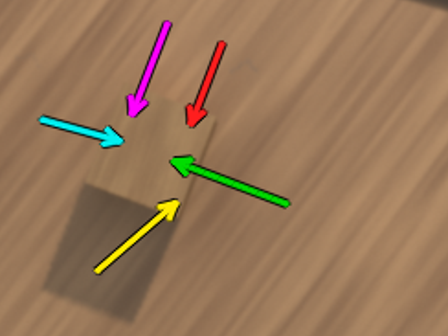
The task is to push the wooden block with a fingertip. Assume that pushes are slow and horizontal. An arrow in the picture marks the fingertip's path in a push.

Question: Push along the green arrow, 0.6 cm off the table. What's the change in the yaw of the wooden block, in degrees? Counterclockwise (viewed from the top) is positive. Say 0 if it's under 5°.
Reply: 0

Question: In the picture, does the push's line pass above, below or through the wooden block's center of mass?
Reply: Through it

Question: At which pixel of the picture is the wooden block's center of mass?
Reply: (152, 152)

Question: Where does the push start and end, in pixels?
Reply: From (286, 203) to (174, 161)
